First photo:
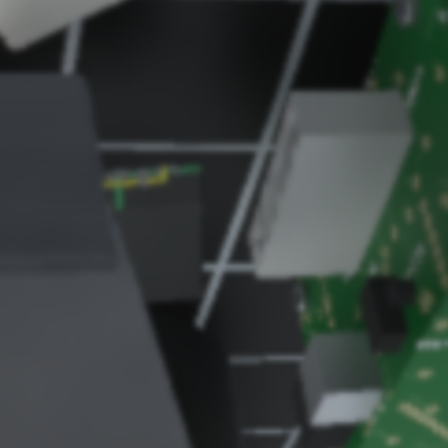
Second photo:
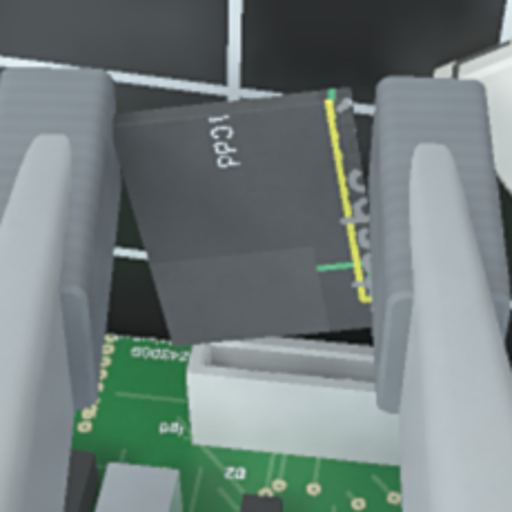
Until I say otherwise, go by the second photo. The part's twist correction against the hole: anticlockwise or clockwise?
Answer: The twist correction is clockwise.
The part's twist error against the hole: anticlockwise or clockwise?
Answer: The twist error is anticlockwise.
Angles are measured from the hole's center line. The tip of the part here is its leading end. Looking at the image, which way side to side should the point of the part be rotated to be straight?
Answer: Left
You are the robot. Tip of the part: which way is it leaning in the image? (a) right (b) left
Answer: a
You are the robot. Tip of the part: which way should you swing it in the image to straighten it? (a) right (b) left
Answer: b
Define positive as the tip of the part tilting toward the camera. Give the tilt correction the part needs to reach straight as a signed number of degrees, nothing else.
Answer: -4
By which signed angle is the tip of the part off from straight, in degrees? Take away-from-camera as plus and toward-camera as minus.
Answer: -4°
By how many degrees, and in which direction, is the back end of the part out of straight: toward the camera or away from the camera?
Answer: 4°, away from the camera
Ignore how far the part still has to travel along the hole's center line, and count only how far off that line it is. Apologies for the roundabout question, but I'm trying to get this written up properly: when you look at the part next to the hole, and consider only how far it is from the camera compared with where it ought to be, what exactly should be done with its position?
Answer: Move it farther from the camera
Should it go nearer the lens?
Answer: No
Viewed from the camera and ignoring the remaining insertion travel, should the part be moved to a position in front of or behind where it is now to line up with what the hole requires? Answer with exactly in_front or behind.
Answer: behind
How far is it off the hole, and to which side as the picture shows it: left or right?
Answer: 3.6 mm to the left
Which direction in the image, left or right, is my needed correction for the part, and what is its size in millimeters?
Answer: Right, 3.6 mm
